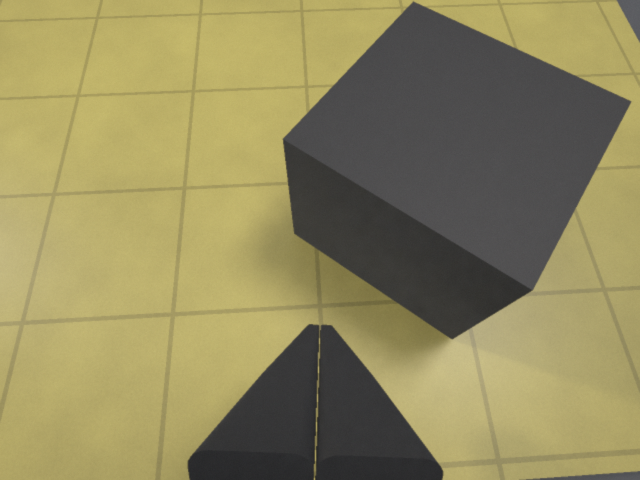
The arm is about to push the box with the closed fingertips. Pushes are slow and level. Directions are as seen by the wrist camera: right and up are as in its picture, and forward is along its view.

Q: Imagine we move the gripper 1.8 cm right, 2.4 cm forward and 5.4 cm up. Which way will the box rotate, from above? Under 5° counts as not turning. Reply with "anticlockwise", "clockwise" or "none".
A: clockwise

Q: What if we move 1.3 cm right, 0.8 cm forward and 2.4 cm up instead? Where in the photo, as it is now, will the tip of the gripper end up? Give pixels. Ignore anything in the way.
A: (362, 251)

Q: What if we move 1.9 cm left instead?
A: (251, 339)

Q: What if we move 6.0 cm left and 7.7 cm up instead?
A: (105, 62)

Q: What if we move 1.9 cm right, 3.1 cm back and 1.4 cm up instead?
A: (414, 308)

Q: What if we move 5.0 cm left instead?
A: (140, 339)
